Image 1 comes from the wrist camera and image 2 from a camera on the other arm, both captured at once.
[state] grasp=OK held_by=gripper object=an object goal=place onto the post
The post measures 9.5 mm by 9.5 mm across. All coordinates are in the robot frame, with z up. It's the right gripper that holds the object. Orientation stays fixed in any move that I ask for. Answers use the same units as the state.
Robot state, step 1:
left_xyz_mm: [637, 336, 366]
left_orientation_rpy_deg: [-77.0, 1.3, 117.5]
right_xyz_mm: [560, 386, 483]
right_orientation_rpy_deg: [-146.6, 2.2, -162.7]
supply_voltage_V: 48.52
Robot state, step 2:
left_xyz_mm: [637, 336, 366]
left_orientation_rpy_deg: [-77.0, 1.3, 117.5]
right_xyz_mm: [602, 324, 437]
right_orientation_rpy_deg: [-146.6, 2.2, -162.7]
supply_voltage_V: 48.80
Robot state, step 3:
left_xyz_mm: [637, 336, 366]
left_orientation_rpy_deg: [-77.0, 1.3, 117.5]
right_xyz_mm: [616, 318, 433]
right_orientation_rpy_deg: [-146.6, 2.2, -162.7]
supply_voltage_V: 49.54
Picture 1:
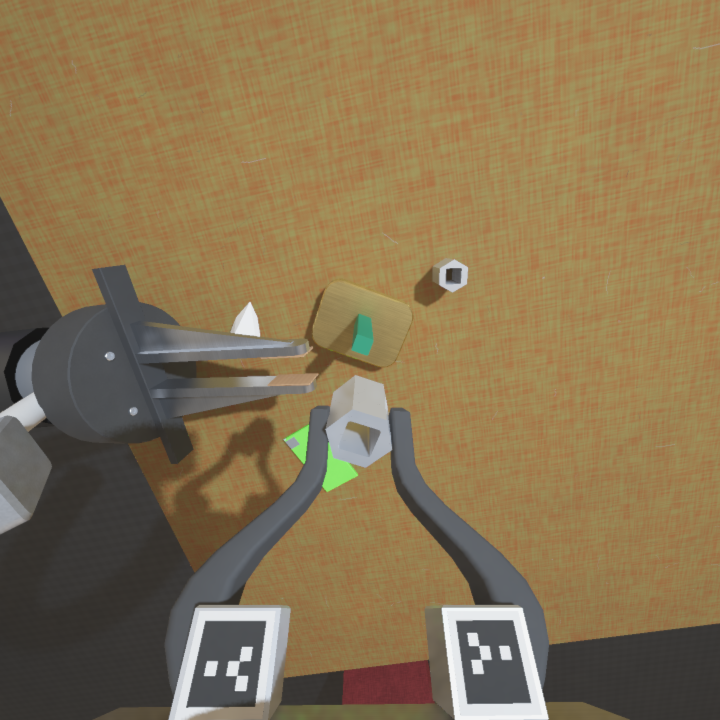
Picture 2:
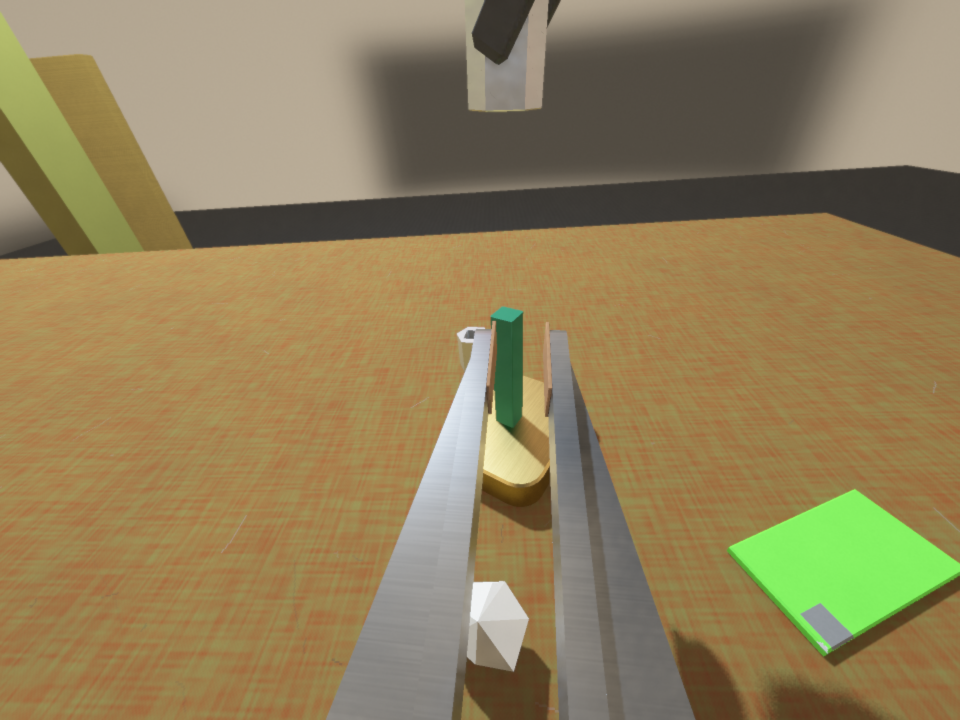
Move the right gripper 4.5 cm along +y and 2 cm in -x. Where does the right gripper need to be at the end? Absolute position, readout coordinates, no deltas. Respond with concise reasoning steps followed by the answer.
Now at [616, 318, 433]
Move by [-20, 45, 0]
x: 616 - 20 = 596
y: 318 + 45 = 363
z: 433 + 0 = 433
=> [596, 363, 433]
